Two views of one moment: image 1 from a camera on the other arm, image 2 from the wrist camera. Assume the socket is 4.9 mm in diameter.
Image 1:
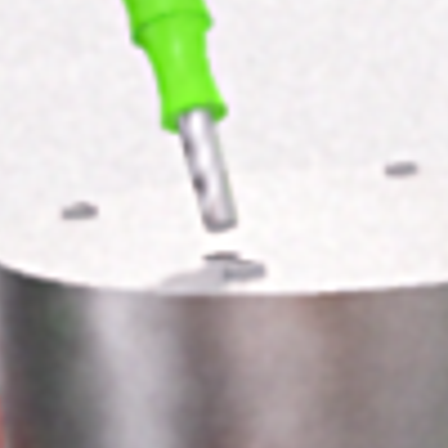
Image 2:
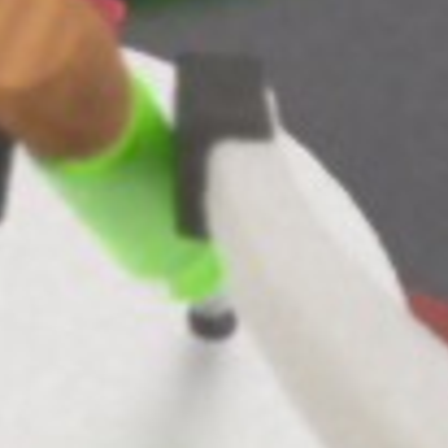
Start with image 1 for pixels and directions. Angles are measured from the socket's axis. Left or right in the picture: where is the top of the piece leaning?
Left
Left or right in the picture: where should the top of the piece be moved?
Right
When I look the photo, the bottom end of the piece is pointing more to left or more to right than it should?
right
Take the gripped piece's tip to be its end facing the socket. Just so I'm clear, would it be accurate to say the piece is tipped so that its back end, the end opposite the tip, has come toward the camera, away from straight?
No
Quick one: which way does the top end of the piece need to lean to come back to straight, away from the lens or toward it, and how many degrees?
Toward the lens, 30°
